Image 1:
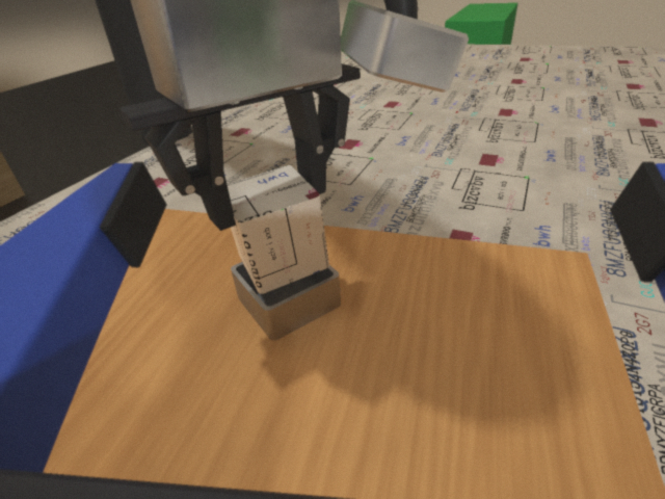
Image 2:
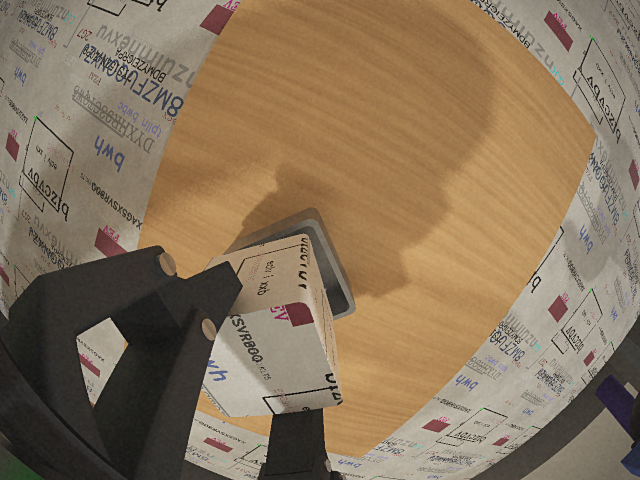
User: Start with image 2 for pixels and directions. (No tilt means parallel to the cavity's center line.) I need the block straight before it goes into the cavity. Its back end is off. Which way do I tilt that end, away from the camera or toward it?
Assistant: Toward the camera.
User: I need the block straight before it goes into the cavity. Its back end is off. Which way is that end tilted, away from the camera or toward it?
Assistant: Away from the camera.
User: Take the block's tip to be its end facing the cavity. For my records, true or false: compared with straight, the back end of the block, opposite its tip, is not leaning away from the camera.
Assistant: False
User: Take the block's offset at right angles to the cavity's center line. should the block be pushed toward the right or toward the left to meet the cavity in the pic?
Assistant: toward the right
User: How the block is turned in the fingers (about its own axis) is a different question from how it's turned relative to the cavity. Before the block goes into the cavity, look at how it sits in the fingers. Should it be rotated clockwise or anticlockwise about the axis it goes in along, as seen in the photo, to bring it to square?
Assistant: It should be rotated anticlockwise.
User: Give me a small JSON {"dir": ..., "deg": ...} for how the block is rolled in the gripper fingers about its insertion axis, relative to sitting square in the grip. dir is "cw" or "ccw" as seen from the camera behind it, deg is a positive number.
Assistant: {"dir": "cw", "deg": 9}
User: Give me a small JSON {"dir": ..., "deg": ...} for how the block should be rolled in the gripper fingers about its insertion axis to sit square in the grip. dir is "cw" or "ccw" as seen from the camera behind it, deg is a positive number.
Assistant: {"dir": "ccw", "deg": 9}
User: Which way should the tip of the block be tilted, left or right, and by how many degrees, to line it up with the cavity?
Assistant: Right, 2 degrees
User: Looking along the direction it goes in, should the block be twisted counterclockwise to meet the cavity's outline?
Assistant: Yes.
